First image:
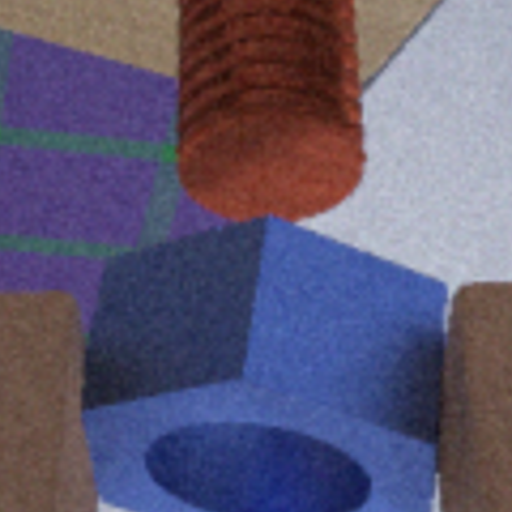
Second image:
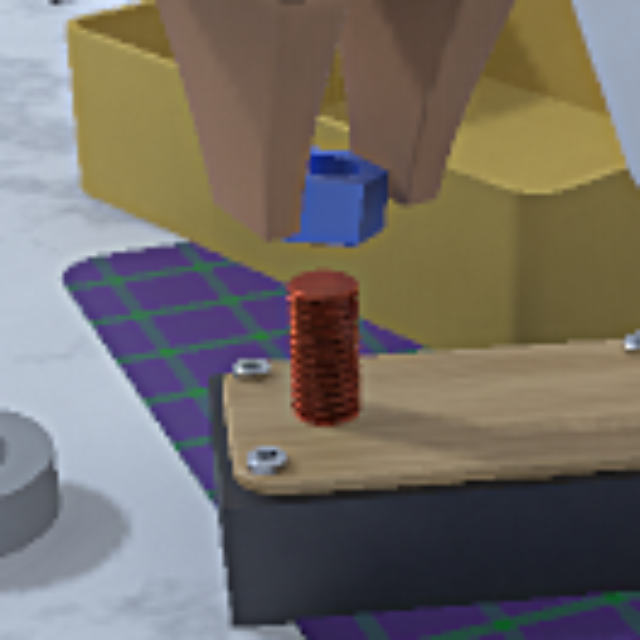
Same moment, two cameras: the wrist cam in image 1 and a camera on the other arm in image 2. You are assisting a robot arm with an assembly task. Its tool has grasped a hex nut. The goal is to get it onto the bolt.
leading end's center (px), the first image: (280, 317)
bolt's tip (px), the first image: (271, 174)
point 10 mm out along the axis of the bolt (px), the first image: (274, 315)
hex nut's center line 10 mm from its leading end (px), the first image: (258, 472)
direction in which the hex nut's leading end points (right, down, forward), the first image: [0.13, -0.81, 0.57]
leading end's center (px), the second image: (316, 226)
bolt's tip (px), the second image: (322, 282)
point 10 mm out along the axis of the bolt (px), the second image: (320, 225)
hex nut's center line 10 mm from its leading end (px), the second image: (321, 166)
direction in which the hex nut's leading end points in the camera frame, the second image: [-0.13, 0.90, 0.43]
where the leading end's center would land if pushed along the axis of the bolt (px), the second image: (317, 281)
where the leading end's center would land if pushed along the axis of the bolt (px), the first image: (277, 183)
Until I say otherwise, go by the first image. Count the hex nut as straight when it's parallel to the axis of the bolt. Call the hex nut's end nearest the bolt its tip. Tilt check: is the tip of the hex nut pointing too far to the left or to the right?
right
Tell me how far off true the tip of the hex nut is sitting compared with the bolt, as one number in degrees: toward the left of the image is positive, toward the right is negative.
-9°
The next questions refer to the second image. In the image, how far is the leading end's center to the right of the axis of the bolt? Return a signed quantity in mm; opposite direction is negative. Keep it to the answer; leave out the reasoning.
-0.8
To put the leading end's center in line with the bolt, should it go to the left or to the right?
right
